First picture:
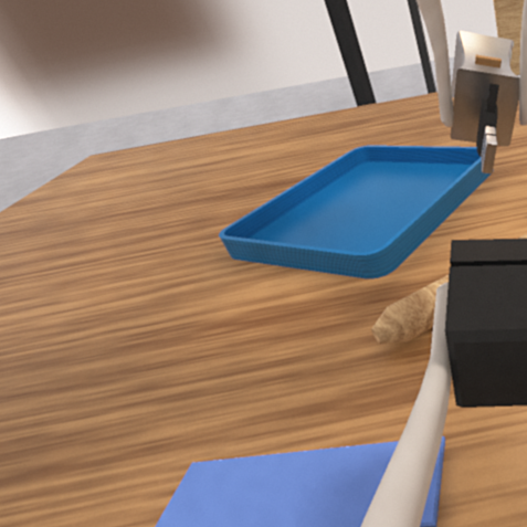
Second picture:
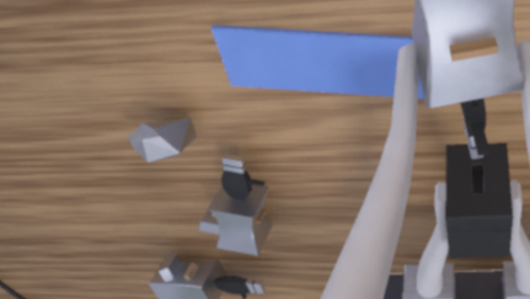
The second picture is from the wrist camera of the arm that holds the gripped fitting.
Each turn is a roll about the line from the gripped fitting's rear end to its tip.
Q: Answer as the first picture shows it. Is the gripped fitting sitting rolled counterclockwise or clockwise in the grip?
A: clockwise
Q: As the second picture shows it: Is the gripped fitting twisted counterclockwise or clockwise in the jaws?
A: counterclockwise
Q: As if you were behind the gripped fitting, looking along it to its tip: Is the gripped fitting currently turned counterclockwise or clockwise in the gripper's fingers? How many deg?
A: 10° counterclockwise
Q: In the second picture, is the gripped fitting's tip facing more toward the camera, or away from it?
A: away
